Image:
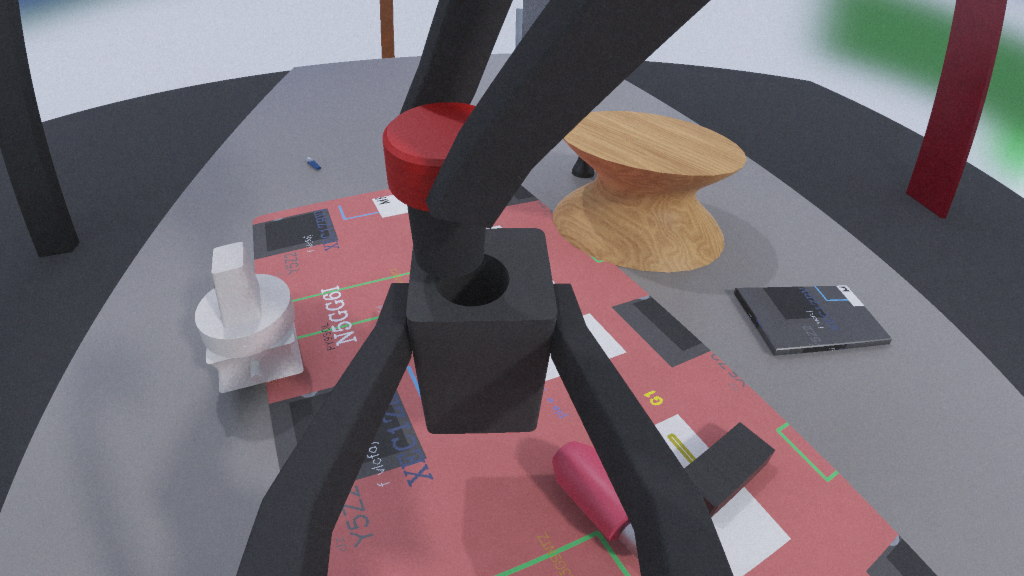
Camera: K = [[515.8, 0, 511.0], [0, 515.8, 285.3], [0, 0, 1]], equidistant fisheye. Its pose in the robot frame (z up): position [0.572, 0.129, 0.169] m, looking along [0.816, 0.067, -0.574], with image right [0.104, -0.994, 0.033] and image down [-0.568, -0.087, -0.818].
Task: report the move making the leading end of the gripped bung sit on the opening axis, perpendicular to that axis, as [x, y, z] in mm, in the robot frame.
[-1.9, -5.8, -0.6]
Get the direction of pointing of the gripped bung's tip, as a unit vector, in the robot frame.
[0.20, 0.04, -0.98]
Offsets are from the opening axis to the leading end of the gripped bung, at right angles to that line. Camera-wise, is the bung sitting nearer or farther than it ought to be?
farther
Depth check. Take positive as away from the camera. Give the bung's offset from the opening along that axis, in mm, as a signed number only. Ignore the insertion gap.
+3.1
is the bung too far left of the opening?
yes
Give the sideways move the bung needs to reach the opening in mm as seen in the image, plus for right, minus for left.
+5.2 mm
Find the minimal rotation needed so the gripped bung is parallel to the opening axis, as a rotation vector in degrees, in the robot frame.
[0, 0, 0]
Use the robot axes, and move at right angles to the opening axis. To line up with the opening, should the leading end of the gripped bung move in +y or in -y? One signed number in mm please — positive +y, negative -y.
-5.8
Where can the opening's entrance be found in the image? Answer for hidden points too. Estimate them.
(471,278)
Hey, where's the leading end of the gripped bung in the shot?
(449,253)
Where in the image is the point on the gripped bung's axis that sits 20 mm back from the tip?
(446,186)
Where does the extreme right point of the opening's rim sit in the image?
(509,276)
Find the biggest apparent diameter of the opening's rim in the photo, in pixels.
75
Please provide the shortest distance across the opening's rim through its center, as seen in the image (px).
54
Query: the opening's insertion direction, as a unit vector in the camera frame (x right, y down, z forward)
[-0.05, 0.68, 0.73]
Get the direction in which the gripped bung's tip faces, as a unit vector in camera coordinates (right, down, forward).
[-0.05, 0.68, 0.73]
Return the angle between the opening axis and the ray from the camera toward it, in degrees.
44
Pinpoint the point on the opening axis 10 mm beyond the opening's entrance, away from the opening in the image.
(471,248)
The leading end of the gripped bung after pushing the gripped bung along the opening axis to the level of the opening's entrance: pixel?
(450,269)
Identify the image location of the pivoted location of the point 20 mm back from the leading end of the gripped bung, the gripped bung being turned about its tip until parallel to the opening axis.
(446,186)
